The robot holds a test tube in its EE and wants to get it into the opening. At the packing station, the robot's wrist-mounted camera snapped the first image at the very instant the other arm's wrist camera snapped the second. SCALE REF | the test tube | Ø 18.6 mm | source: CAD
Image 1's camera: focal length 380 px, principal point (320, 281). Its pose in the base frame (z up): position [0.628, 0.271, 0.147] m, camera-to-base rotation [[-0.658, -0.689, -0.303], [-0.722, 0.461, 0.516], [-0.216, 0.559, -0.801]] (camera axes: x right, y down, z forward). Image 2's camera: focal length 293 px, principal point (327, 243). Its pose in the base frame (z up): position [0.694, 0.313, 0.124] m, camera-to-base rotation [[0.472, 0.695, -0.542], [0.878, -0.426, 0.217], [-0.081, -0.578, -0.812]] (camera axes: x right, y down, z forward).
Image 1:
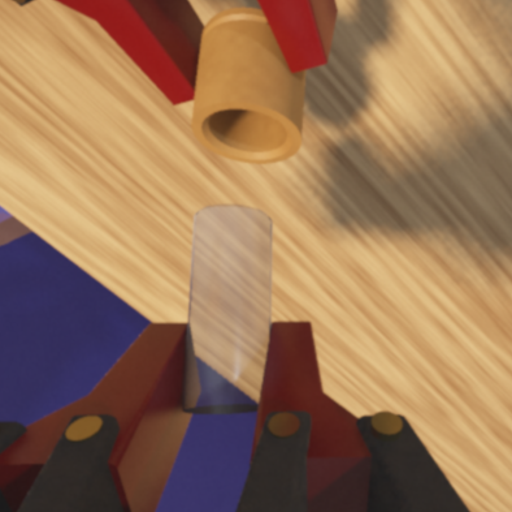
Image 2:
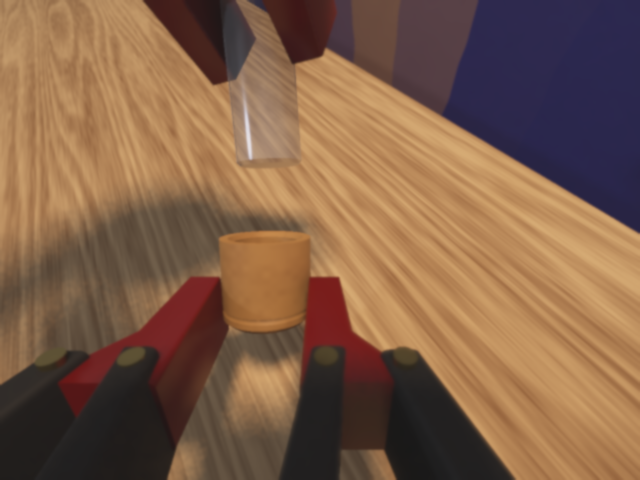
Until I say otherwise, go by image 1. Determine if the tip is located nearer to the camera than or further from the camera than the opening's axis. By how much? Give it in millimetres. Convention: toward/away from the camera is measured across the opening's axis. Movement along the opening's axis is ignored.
further, 1 mm

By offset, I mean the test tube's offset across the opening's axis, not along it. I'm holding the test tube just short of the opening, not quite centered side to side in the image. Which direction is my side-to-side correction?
Rightward.

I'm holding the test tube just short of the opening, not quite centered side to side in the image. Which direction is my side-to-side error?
Leftward.

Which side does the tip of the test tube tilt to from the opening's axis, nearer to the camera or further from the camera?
further

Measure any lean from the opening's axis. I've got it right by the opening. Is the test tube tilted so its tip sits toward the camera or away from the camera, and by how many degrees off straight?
Tip away from the camera, 2°
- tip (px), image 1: (234, 217)
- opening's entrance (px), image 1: (247, 137)
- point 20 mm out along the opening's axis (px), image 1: (241, 212)
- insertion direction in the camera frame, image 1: [0.05, -0.98, 0.19]
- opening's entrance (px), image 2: (266, 236)
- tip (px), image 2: (270, 165)
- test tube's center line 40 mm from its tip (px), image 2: (257, 13)
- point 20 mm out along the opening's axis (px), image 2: (263, 169)
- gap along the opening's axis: 21 mm
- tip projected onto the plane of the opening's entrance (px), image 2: (272, 236)
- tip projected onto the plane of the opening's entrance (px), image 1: (241, 138)

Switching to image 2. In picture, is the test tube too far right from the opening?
Yes

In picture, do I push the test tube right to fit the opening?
No
